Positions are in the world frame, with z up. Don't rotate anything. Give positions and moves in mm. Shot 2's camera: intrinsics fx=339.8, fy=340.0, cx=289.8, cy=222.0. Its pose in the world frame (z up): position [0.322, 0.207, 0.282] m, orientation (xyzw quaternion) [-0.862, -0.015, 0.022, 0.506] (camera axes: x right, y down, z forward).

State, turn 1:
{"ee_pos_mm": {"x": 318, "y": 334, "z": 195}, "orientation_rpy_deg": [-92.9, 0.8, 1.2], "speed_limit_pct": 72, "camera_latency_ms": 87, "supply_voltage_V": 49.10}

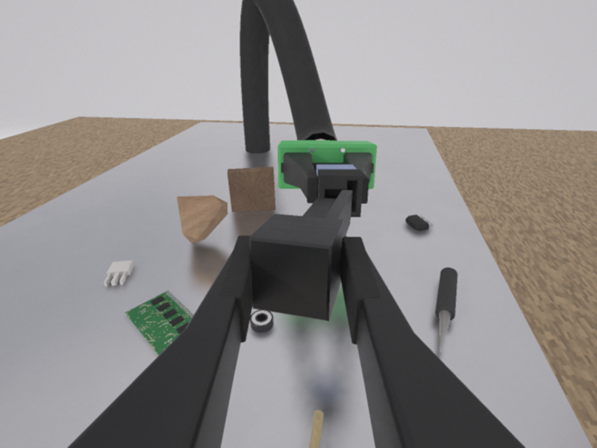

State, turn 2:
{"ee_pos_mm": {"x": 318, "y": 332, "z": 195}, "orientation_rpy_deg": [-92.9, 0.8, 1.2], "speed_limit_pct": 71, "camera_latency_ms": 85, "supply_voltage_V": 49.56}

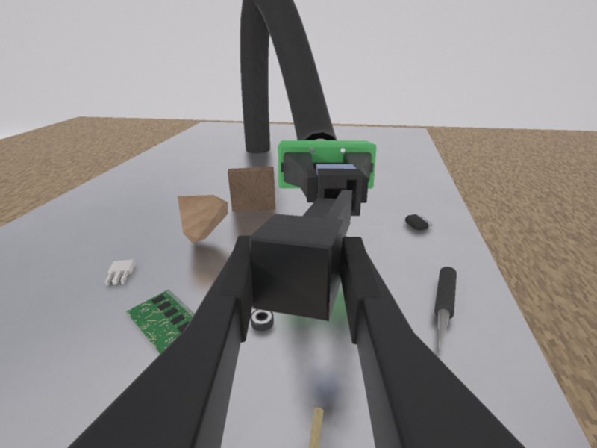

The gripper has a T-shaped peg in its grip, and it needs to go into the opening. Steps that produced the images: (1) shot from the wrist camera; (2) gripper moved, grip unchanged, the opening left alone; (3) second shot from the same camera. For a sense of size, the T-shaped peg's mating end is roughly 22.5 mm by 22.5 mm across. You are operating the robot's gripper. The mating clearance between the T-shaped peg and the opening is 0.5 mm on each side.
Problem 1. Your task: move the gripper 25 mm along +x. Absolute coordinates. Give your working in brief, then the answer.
Now at {"x": 318, "y": 332, "z": 195}
Move by {"x": 25, "y": 0, "z": 0}
x: 318 + 25 = 343
y: 332 + 0 = 332
z: 195 + 0 = 195
Answer: {"x": 343, "y": 332, "z": 195}
